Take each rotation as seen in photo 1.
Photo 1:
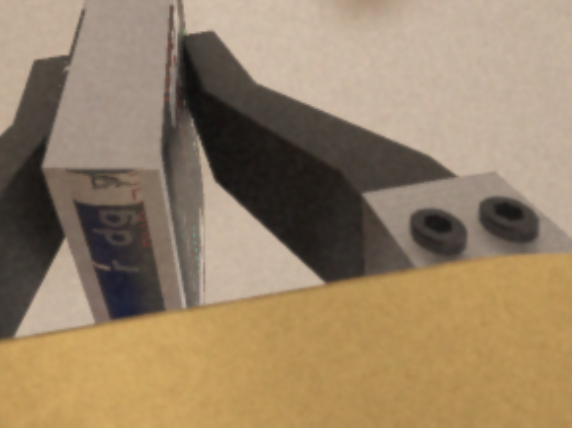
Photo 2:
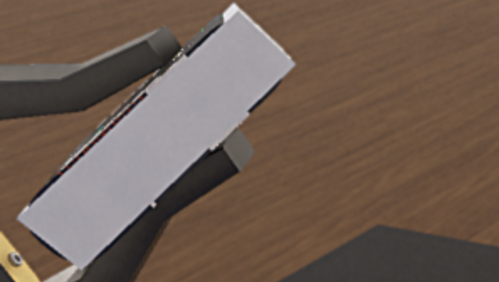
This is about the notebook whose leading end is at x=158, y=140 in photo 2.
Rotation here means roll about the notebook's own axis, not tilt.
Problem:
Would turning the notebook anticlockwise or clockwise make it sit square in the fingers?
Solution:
Anticlockwise
